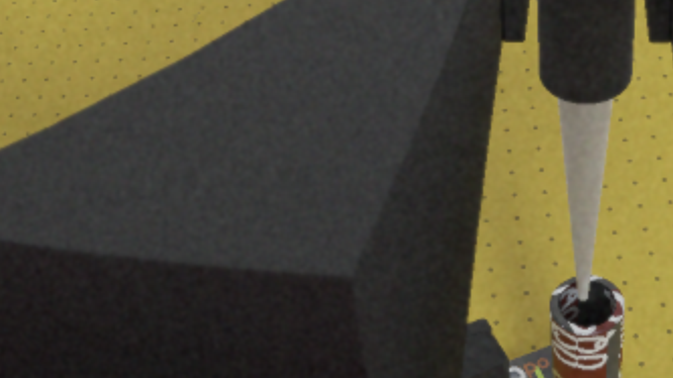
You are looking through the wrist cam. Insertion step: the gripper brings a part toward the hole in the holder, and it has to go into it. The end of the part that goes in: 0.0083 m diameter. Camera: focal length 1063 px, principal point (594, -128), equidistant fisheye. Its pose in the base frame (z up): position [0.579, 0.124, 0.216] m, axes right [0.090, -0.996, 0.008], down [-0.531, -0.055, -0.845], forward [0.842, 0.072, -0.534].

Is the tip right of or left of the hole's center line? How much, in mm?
Left, 0.7 mm
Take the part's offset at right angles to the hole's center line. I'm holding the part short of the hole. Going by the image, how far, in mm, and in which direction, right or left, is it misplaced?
0.7 mm, left
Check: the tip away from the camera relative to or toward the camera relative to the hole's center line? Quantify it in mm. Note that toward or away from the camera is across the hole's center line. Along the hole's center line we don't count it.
0.0 mm
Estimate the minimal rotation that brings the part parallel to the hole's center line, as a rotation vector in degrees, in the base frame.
[0, 0, 0]
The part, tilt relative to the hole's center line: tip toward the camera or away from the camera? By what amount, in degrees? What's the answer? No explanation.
0 deg
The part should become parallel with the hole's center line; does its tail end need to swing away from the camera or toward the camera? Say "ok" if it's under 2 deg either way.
ok
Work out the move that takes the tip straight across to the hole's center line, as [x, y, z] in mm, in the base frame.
[0.1, -0.7, 0.0]
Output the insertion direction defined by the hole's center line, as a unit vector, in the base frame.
[0.00, 0.00, -1.00]
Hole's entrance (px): (587, 303)
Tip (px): (583, 296)
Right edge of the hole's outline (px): (616, 303)
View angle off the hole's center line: 34 deg
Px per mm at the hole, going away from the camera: 4.6
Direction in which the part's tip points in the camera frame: [-0.01, 0.85, 0.53]
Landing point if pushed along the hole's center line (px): (583, 303)
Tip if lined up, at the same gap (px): (587, 296)
